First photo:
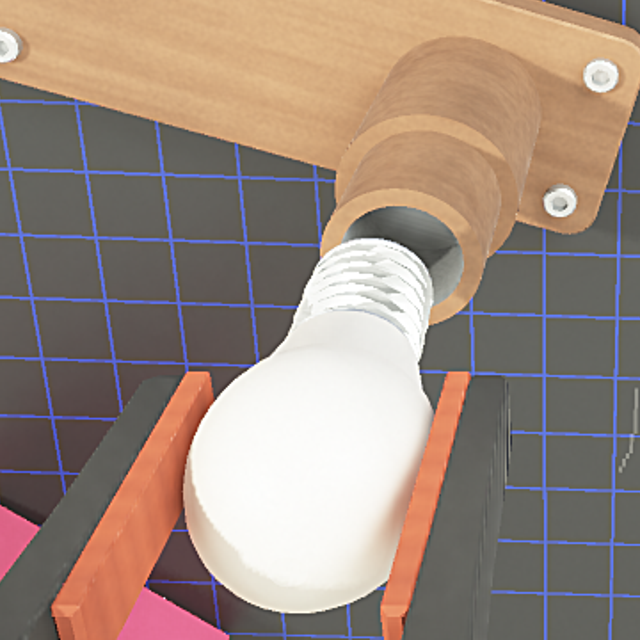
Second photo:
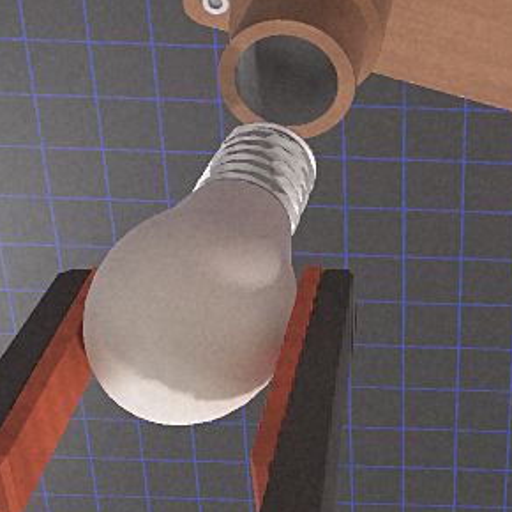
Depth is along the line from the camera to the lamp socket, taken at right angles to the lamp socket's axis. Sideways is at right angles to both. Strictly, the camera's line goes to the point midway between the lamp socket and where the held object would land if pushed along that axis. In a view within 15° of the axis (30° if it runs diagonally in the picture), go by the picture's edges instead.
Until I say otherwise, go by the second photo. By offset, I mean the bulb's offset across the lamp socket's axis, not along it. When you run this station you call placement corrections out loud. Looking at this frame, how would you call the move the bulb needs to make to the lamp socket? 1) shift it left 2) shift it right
1
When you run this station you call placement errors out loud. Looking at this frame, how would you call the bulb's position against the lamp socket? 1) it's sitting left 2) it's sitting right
2
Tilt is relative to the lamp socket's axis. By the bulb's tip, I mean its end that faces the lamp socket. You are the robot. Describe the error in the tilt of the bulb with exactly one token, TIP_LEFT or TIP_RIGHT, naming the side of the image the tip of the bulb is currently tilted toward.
TIP_RIGHT
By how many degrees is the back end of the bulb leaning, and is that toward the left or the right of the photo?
4°, toward the left.
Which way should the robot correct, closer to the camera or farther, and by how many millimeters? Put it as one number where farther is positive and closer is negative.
-4 mm
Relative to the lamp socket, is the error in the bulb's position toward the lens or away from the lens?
Away from the lens
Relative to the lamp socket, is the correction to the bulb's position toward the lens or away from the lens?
Toward the lens
